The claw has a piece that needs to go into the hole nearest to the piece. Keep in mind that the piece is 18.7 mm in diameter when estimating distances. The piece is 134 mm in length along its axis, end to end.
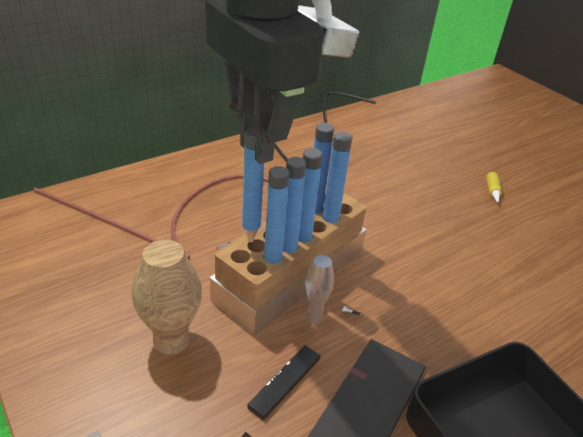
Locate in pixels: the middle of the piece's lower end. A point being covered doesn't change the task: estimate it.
x=250, y=245

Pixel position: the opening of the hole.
x=256, y=245

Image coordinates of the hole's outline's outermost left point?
x=247, y=245

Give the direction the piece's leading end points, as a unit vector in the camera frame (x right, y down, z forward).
[-0.08, 0.77, 0.63]

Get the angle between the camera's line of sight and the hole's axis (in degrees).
48°

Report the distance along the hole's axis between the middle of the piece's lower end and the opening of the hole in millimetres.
3 mm

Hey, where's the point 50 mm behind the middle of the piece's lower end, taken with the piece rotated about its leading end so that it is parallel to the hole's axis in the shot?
x=251, y=206

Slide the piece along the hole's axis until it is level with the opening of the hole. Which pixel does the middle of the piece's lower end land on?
x=250, y=247
